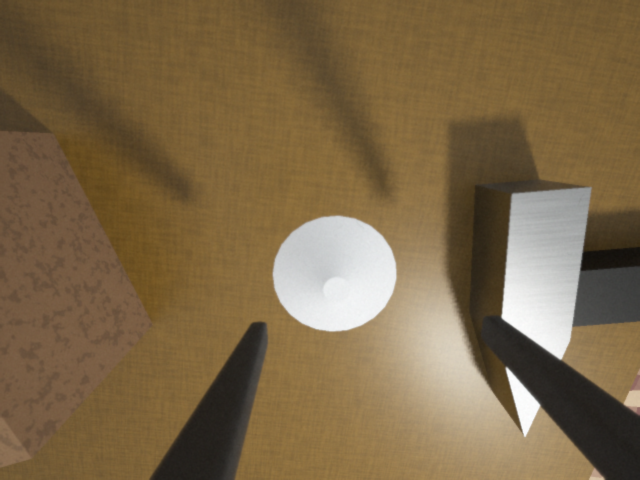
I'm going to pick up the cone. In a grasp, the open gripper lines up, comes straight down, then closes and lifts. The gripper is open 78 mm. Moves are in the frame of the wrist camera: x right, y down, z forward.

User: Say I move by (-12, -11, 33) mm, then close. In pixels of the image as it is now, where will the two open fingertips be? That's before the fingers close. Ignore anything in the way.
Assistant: (251, 289) and (420, 285)

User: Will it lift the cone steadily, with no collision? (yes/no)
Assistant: no
